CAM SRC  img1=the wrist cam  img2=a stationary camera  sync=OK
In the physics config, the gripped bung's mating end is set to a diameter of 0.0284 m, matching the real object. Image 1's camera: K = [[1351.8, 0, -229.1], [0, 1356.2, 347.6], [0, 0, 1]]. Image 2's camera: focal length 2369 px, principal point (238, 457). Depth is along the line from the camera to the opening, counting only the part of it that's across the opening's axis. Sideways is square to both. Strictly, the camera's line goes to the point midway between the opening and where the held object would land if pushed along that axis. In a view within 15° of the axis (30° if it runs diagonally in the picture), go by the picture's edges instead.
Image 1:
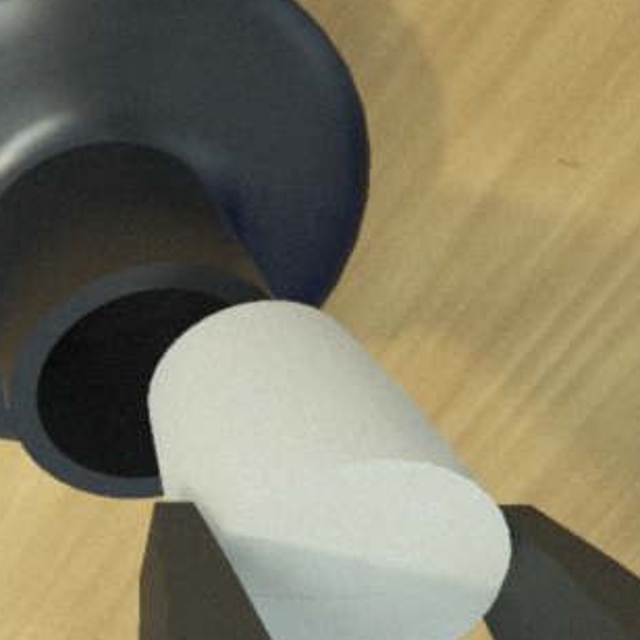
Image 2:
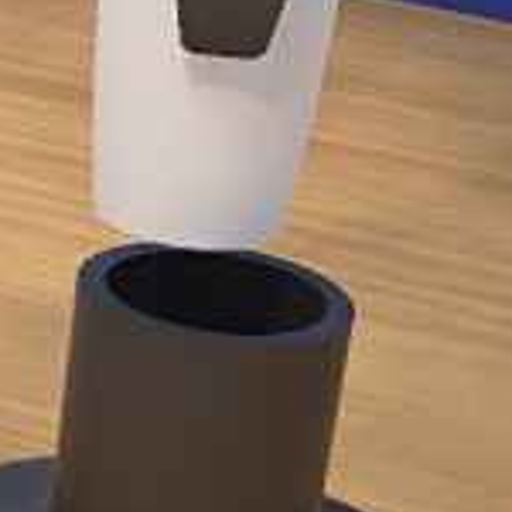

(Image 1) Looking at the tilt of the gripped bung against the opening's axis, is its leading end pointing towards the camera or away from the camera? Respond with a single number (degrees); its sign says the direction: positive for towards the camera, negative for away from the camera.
0.0
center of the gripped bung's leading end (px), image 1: (253, 389)
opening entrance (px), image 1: (151, 387)
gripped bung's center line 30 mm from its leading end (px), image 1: (340, 560)
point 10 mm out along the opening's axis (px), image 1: (171, 435)
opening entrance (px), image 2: (216, 291)
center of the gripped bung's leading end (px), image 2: (187, 215)
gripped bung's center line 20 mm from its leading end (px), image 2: (208, 67)
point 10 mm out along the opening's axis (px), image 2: (227, 217)
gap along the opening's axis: 6.2 mm
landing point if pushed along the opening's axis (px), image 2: (181, 260)
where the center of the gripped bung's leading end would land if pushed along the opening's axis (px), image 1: (238, 360)
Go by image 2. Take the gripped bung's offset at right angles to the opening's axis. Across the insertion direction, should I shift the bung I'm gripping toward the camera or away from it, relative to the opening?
I should shift it toward the camera.
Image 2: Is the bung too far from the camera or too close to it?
Too far from the camera, by 9.5 mm.
